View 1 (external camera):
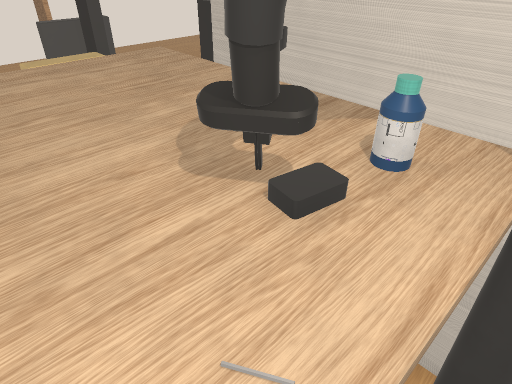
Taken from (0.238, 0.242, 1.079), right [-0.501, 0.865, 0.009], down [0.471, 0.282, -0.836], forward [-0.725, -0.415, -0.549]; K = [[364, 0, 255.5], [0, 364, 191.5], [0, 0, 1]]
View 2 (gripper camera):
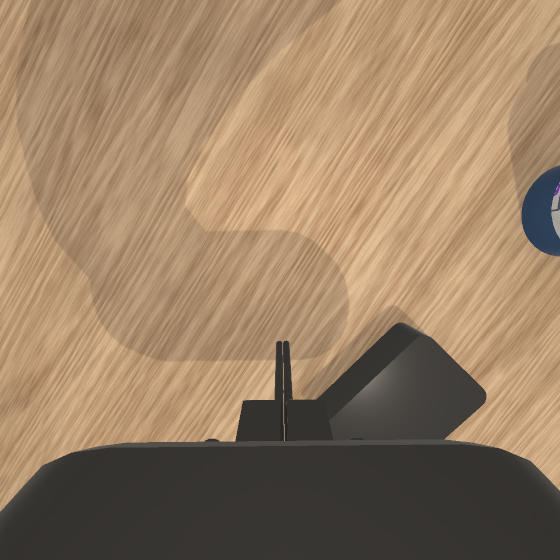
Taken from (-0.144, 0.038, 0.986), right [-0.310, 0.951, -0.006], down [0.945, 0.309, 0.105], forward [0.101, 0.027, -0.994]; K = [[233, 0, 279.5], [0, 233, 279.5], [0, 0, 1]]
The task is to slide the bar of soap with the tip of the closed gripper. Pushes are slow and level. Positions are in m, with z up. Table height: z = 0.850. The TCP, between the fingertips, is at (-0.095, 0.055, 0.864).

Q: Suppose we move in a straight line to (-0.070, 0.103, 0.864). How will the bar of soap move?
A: It slides, and turns counterclockwise by about 20° (seen from above).

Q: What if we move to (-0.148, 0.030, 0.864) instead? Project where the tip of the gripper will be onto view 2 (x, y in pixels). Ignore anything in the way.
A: (268, 242)

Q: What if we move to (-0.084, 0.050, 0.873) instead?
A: (267, 373)

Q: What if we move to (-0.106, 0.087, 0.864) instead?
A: (345, 349)

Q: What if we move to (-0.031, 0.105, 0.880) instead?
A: (335, 506)

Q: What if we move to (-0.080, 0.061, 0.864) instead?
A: (284, 378)
